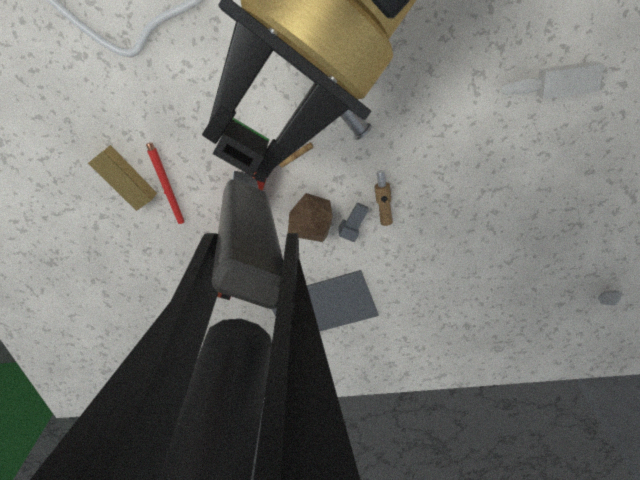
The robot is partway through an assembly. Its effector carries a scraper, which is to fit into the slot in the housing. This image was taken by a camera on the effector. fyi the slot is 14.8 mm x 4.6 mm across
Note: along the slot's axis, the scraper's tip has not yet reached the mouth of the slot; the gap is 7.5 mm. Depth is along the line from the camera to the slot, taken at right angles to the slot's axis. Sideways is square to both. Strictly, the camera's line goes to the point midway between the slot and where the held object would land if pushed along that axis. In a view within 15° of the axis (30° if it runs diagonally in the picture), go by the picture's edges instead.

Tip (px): (244, 173)
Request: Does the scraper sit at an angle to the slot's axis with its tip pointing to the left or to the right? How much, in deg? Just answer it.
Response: Left, 4 degrees
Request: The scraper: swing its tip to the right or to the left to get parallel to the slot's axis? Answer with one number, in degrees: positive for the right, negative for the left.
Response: 4
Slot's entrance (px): (238, 155)
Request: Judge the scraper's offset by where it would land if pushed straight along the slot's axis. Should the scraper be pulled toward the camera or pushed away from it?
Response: pulled
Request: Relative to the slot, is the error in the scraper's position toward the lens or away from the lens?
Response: Away from the lens
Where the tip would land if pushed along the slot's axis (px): (247, 167)
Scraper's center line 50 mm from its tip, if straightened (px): (225, 222)
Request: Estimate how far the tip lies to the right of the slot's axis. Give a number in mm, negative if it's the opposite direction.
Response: 6.4
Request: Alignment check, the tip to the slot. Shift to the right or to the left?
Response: Left
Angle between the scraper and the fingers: 14 degrees
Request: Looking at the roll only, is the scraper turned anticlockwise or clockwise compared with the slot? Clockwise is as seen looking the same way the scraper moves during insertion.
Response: Anticlockwise
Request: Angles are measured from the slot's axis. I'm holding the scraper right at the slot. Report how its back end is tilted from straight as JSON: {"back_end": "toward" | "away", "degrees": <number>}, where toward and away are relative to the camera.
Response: {"back_end": "toward", "degrees": 13}
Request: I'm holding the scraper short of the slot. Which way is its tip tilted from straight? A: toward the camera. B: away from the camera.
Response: B
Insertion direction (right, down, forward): [0.00, -0.51, 0.86]
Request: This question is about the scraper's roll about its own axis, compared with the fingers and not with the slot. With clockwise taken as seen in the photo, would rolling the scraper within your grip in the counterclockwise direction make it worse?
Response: No
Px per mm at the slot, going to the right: 2.1
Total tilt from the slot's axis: 14 degrees
